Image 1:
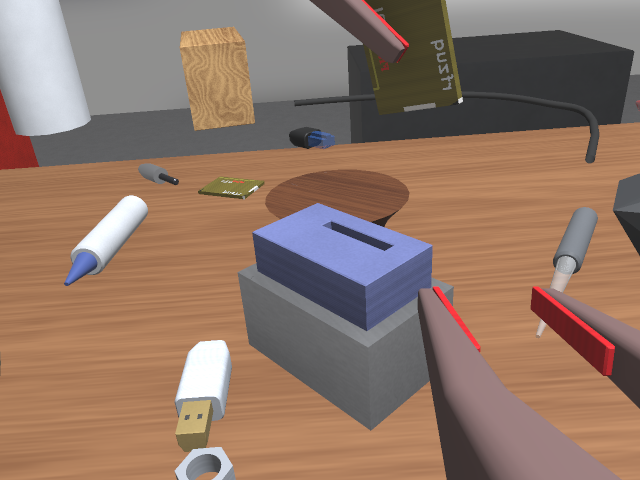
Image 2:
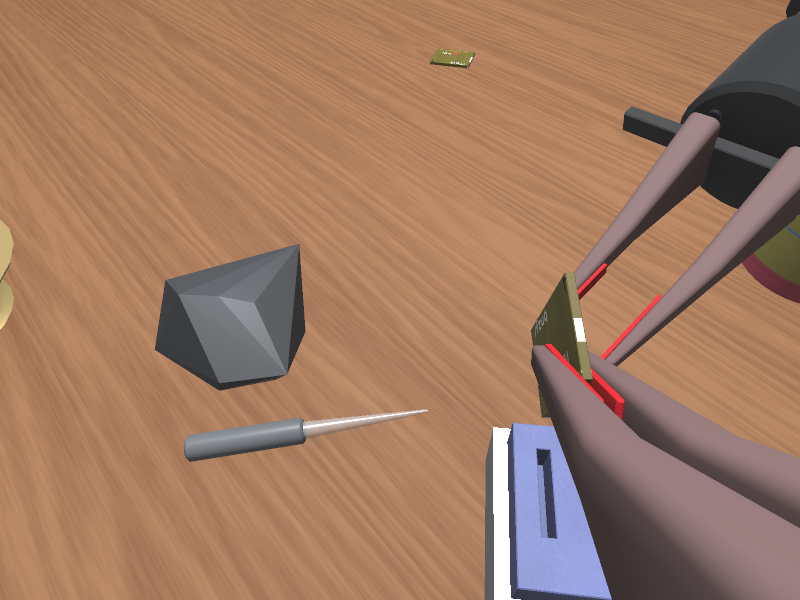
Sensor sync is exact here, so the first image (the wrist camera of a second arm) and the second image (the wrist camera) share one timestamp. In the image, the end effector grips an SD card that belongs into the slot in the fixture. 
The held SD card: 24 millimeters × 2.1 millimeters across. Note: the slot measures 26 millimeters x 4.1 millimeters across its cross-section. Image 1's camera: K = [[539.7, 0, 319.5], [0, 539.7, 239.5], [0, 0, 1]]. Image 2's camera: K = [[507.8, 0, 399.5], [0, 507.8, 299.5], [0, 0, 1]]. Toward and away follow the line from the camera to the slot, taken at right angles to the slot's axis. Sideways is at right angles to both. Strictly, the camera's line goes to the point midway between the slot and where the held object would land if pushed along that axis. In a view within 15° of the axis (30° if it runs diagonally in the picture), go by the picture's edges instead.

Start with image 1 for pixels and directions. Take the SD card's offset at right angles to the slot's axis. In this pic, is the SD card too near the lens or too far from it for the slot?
Too near
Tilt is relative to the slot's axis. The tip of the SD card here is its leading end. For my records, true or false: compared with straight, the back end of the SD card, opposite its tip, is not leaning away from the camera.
False
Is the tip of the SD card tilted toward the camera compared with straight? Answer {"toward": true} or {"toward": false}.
{"toward": true}
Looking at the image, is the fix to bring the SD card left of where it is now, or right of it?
The fix is to bring it left.
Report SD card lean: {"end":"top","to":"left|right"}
{"end":"top","to":"left"}
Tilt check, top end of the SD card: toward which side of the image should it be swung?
Right
